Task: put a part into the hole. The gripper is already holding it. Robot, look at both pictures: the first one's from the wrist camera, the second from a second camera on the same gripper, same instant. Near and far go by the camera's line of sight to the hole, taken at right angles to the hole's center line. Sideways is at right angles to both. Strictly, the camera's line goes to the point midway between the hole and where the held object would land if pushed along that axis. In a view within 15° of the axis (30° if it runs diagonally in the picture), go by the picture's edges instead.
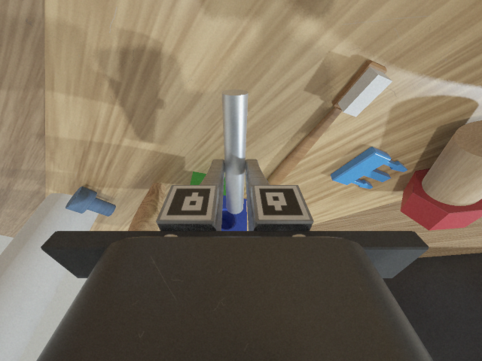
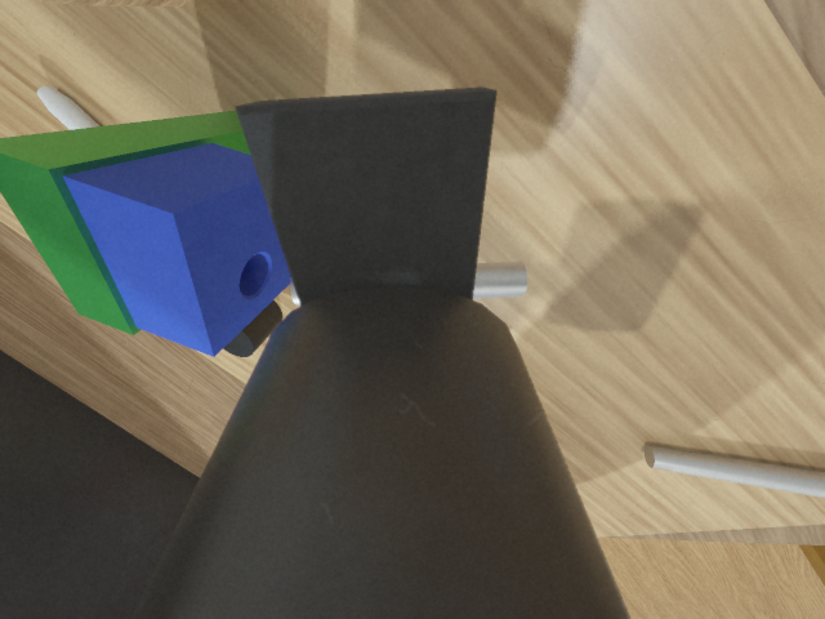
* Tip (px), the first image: (234,207)
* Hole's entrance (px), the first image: (225,219)
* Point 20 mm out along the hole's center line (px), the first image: (233,206)
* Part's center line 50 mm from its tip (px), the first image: (234,139)
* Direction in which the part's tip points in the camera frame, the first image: [0.00, 0.80, 0.60]
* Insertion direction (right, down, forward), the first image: [-0.26, 0.59, 0.77]
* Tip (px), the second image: (297,288)
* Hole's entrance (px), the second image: (256,275)
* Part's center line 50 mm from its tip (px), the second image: (451,281)
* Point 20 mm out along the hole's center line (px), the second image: (316,296)
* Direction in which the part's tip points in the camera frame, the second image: [-1.00, 0.04, 0.03]
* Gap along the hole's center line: 11.2 mm
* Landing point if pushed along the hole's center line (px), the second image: (266,277)
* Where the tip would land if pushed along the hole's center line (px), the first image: (230,213)
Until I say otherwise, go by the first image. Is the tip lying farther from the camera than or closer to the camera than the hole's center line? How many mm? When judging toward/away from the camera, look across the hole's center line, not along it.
Farther, 5.3 mm
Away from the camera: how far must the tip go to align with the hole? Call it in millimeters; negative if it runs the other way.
-5.3
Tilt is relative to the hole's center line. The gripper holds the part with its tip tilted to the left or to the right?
The tip is tilted to the right.
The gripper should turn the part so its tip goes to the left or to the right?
So the tip goes to the left.
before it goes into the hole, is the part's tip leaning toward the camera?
yes
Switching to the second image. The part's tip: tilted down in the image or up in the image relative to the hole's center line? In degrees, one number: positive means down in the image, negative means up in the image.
+21
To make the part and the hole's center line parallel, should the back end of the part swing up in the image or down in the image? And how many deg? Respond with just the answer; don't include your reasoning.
Down, 21°
